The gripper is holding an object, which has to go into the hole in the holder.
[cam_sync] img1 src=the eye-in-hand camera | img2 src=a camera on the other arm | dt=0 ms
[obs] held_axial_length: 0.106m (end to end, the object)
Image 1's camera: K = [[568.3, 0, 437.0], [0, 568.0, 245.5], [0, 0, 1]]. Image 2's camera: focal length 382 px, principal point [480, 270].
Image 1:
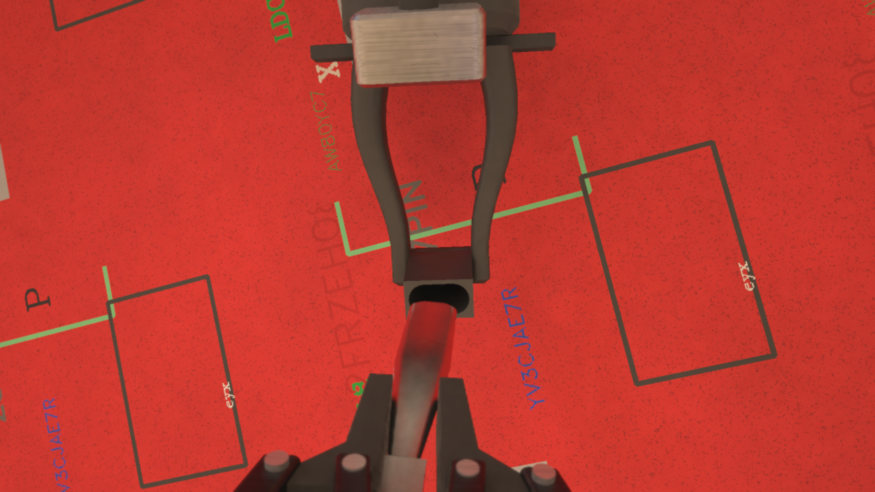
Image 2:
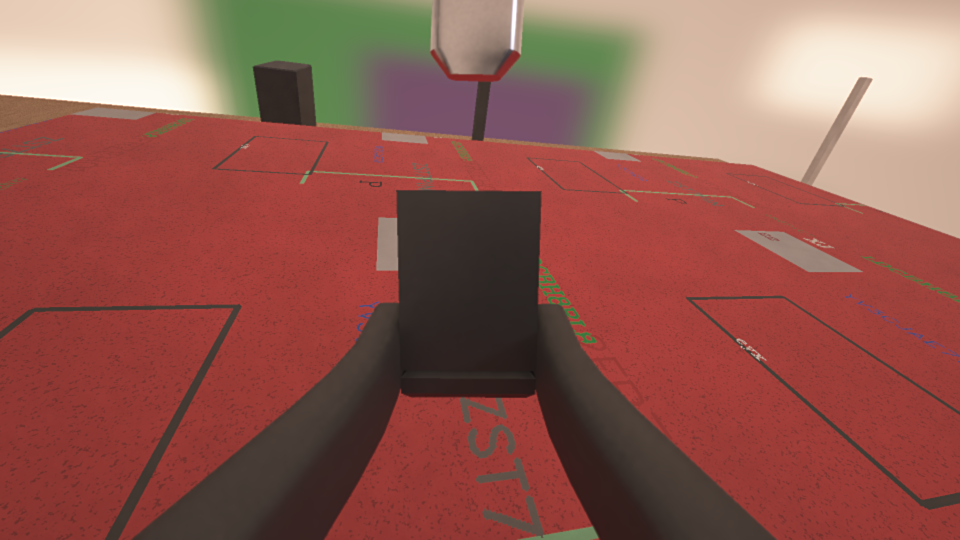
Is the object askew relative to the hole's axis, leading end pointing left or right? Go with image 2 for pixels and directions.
left
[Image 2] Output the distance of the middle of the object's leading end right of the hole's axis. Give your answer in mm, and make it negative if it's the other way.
0.6
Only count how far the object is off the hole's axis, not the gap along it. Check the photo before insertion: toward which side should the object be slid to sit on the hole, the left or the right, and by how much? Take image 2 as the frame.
The left, 0.6 mm
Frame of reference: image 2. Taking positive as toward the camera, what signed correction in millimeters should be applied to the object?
-6.5 mm
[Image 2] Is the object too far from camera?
No
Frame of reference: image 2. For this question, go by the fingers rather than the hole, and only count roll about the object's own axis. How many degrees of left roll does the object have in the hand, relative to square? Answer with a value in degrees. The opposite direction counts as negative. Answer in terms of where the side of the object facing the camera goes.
0
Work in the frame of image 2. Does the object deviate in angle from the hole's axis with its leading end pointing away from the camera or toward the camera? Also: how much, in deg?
2° toward
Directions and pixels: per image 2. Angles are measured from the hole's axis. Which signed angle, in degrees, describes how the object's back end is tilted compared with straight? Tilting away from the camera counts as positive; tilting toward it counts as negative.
+2°
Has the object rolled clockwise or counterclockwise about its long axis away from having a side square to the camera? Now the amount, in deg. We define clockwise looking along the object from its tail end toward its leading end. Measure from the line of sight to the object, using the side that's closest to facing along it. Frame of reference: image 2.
8° clockwise
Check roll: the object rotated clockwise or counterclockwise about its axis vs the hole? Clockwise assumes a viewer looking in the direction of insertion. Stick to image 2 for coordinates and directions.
clockwise
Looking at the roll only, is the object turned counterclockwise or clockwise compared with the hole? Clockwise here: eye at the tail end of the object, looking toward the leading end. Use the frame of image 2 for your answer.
clockwise
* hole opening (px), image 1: [438, 299]
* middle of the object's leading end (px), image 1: [434, 306]
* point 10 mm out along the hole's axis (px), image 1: [438, 310]
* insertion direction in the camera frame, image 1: [0.03, -0.32, 0.95]
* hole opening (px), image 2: [470, 192]
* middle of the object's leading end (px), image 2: [473, 77]
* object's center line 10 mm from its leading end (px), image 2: [476, 20]
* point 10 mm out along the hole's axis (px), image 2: [470, 143]
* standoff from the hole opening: 20.8 mm
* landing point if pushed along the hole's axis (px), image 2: [473, 191]
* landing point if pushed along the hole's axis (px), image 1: [436, 284]
